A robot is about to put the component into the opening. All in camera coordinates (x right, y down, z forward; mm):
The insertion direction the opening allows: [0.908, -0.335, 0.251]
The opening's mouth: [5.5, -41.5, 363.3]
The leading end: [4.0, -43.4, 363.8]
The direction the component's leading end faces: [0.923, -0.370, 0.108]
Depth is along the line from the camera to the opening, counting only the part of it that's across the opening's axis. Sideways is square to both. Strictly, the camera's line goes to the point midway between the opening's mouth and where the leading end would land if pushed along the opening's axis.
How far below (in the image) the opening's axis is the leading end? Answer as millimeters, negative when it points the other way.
-2
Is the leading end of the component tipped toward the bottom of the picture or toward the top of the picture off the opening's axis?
Up
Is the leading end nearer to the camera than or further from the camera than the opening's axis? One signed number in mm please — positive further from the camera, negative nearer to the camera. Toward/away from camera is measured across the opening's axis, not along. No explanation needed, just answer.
1
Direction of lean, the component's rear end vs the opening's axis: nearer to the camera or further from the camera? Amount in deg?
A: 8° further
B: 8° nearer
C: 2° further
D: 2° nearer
A
